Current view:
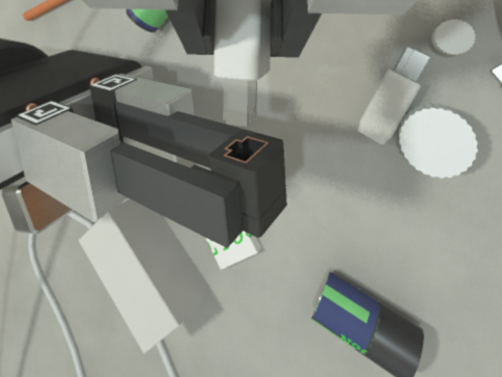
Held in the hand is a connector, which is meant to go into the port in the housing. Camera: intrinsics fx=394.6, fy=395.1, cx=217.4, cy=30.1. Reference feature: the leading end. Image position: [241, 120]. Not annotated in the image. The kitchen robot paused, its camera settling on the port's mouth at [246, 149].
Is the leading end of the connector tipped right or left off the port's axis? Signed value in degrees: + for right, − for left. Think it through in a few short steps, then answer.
Leading end at [241, 120]
30 mm back along its center line: [243, 26]
If it were straight, that would be at [234, 29]
The difference has a component of 9.9 px right
At about 3.26 px/mm, that's 9.9 / 3.26 = 3.0 mm
Its tail end leans asin(3.0 / 30) = 6° that way, so its leading end points left
Answer: -6

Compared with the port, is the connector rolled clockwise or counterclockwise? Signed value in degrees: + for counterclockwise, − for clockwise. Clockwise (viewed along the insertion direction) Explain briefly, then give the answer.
Across its leading end, its midline runs from [228, 118] to [255, 122]
Matched to the port, that would run from [230, 117] to [253, 123]
So it's rolled about 17° counterclockwise
Answer: 17

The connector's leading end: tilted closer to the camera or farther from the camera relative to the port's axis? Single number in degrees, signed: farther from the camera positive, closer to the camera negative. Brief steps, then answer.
If it were straight, the connector would be seen about 63° from end-on
It's seen about 72° from end-on
Its tail end leans 72 - 63 = 9° farther from the camera, so its leading end points closer to the camera
Answer: -9

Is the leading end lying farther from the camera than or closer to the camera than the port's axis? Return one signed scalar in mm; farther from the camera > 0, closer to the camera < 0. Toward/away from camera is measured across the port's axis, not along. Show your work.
Leading end at [241, 120], port at [246, 149]
Gap along the axis ≈ 9.3 mm
Pushed straight in, it lands at [244, 146]
Its miss has a component of 2.7 px farther from the camera
Scale that way ≈ 1.65 px/mm
Offset = 2.7 / 1.65 = 1.6 mm
Answer: 1.6
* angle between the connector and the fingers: 66°
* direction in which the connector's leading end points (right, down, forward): [-0.01, 1.00, 0.09]
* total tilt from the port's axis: 11°
